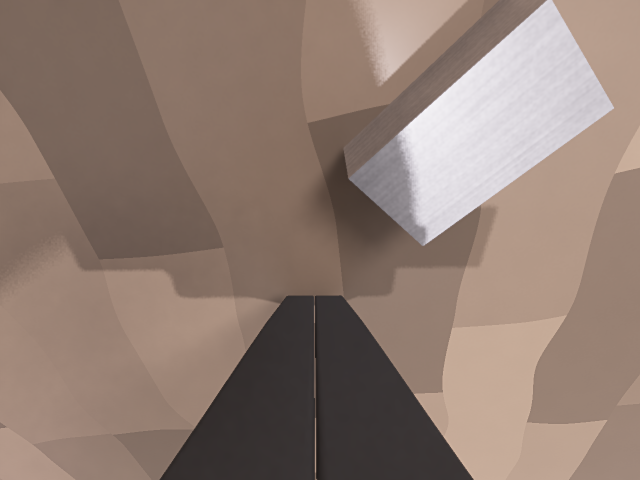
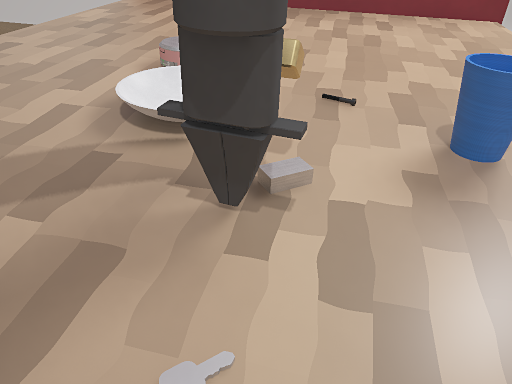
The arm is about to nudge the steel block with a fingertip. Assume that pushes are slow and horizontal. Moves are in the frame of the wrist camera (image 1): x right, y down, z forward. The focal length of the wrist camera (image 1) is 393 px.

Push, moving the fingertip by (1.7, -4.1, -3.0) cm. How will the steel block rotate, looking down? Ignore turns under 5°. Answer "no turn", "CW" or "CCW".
CW
